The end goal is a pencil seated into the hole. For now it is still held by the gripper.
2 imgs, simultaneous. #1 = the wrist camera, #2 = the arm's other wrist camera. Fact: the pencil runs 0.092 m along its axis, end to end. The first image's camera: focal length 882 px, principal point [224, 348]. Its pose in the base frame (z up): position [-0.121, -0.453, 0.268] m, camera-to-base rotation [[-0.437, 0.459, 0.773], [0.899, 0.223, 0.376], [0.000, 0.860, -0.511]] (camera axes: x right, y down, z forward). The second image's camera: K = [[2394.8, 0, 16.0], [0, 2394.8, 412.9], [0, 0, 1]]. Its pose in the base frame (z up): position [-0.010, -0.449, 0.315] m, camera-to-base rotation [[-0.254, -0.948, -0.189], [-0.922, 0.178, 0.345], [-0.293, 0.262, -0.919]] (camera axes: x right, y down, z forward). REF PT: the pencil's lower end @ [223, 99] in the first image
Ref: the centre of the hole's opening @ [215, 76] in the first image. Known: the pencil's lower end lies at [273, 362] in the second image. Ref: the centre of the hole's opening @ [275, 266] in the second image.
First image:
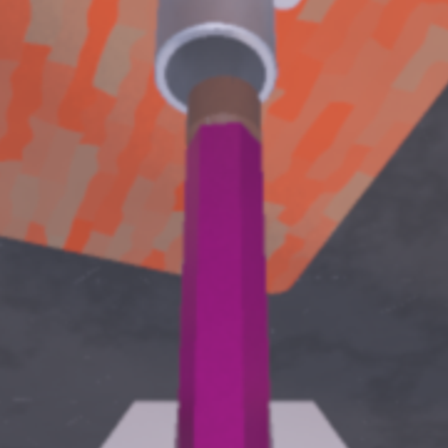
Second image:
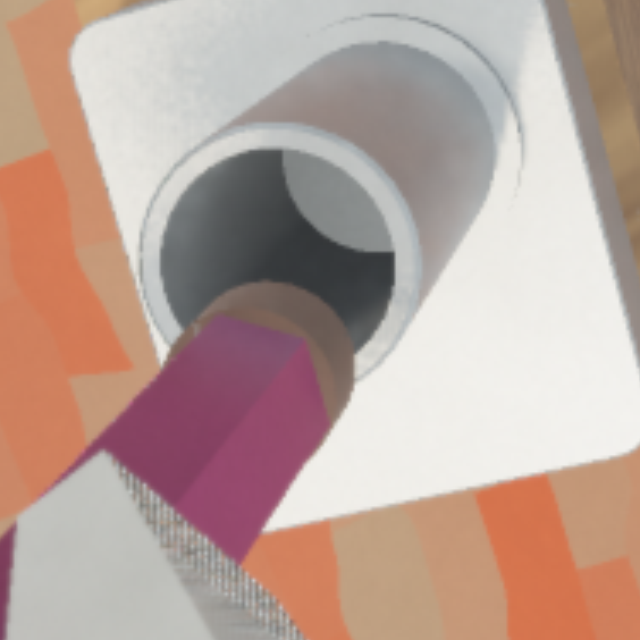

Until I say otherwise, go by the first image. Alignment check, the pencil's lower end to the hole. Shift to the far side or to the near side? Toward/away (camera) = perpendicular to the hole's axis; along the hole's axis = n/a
Far side

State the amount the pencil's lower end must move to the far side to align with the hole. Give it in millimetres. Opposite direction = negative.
4

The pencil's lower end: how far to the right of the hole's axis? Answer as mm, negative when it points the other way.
1

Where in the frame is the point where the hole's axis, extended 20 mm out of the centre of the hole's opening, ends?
[214, 175]

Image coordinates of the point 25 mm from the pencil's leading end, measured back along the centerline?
[223, 237]

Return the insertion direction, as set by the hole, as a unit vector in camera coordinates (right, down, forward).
[0.00, -0.86, 0.51]

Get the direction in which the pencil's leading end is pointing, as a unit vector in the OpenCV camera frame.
[0.00, -0.86, 0.51]

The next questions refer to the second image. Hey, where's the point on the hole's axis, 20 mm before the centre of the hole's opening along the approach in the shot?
[209, 337]

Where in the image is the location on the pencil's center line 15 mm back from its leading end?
[221, 426]

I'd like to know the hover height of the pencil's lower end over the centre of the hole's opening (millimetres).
9 mm

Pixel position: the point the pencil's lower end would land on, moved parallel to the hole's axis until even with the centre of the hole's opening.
[301, 327]

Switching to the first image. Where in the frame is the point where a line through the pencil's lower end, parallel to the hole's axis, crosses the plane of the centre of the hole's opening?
[223, 54]
